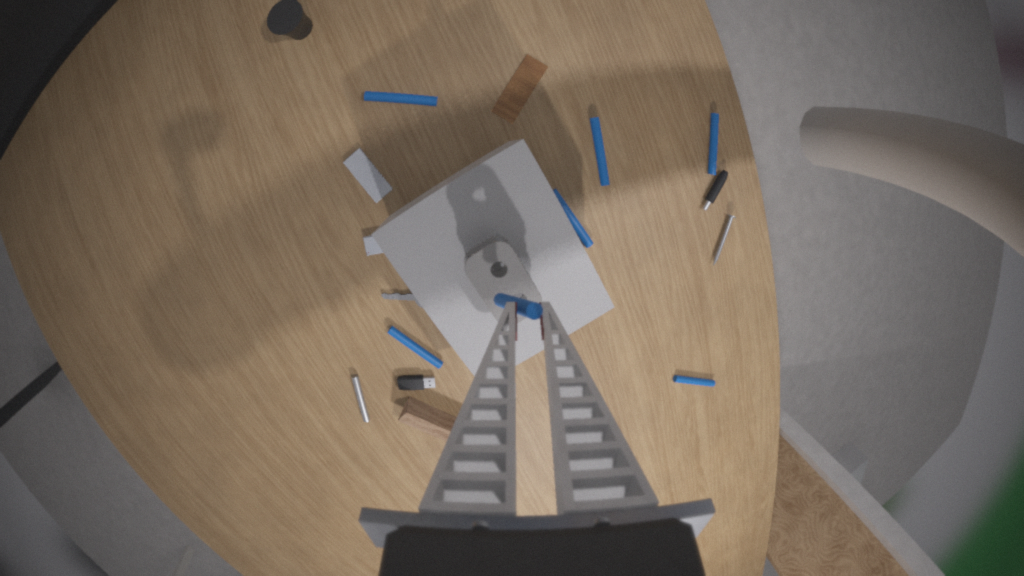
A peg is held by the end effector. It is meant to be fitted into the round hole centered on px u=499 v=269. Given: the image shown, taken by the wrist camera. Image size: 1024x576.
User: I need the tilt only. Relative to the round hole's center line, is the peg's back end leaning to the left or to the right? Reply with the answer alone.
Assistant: right
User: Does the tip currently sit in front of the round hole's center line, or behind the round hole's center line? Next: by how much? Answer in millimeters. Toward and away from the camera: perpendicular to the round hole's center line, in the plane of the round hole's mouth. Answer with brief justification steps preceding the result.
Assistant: Tip at (500, 299), round hole at (499, 269)
Gap along the axis ≈ 14.0 mm
Pushed straight in, it lands at (498, 292)
Its miss has a component of 21.3 px away from the viewer
Scale that way ≈ 1.39 px/mm
Offset = 21.3 / 1.39 = 15.3 mm
Final answer: behind, 15.3 mm
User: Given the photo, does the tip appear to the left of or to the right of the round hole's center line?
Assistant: left
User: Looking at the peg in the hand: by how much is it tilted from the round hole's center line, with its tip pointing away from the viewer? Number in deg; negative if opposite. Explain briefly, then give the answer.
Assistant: Tip at (500, 299)
50 mm back along its center line: (525, 307)
If it were straight, that would be at (509, 332)
The difference has a component of 17.0 px toward the viewer
At about 1.68 px/mm, that's 17.0 / 1.68 = 10.1 mm
Its back end leans asin(10.1 / 50) = 12° that way, so its tip points away from the viewer
Final answer: 12
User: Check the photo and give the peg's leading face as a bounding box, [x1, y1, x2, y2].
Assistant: [493, 292, 506, 306]
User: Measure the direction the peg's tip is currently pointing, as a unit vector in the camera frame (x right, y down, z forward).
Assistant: [-0.31, -0.07, 0.95]
